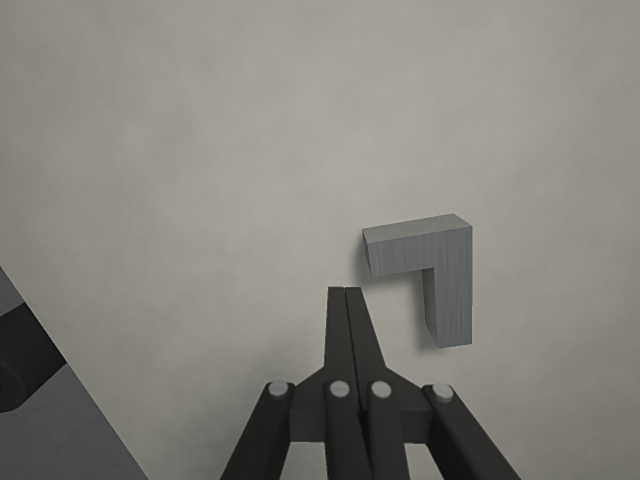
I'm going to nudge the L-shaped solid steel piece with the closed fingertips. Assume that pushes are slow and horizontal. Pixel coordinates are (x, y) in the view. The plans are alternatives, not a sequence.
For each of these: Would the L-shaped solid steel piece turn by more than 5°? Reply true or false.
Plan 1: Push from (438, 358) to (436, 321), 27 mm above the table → false
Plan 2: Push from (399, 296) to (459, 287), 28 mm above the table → true
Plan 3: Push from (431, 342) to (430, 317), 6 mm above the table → false
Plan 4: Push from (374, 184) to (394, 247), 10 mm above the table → true
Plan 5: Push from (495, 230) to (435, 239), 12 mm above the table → true
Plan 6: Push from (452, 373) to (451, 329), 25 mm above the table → false
